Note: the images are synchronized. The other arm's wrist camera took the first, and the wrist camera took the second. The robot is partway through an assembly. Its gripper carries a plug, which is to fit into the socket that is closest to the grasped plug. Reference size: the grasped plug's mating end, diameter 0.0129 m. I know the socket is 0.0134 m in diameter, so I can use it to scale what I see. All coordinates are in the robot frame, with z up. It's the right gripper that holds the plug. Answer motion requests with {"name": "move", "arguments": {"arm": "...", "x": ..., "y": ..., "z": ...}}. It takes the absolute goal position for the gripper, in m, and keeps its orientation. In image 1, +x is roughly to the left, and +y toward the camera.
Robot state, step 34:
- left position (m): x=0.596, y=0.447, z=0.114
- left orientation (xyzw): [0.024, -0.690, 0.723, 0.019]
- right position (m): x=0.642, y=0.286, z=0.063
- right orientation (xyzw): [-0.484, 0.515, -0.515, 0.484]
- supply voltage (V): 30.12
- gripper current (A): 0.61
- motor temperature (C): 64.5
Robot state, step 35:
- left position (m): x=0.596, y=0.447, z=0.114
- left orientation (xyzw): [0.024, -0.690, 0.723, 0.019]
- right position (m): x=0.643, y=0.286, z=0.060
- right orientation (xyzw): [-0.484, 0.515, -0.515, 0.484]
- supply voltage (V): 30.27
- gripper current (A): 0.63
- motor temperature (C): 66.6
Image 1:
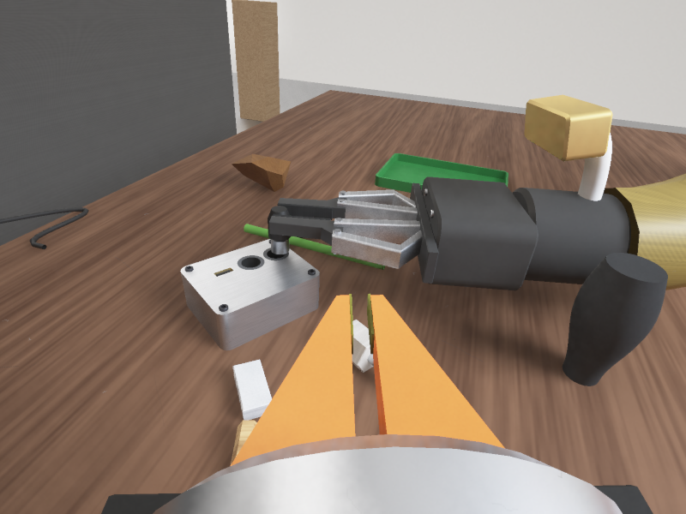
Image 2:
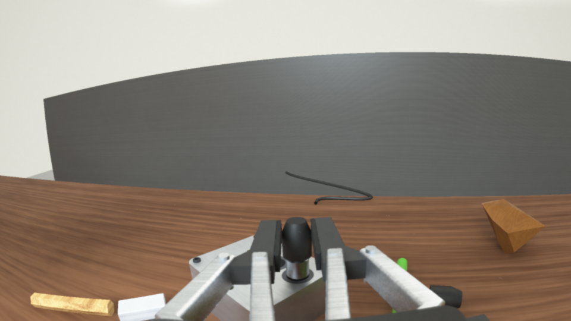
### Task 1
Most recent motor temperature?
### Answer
66.6 C
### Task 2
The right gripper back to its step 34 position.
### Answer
{"name": "move", "arguments": {"arm": "right", "x": 0.642, "y": 0.286, "z": 0.063}}
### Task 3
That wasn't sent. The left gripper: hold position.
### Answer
{"name": "move", "arguments": {"arm": "left", "x": 0.596, "y": 0.447, "z": 0.114}}
